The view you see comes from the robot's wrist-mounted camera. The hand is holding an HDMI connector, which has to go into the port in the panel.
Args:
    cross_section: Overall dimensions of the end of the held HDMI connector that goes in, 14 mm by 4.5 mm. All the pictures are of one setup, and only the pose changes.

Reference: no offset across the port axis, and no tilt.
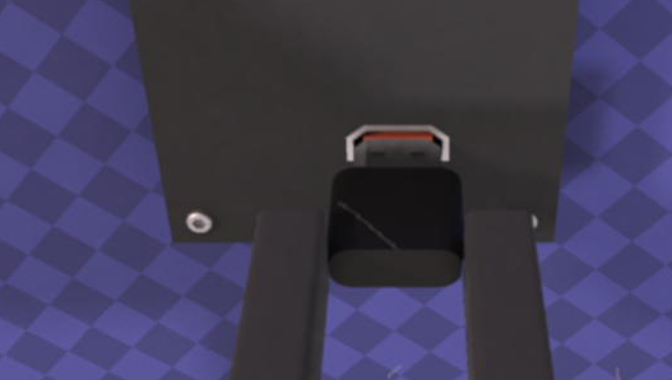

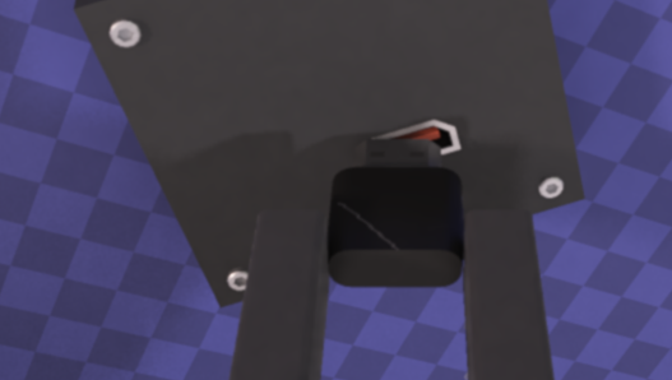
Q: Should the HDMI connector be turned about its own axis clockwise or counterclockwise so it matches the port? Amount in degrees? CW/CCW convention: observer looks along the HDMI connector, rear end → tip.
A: Counterclockwise, 14°

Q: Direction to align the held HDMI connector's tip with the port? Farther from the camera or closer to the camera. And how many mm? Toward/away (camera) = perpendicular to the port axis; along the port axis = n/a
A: Farther, 1.2 mm
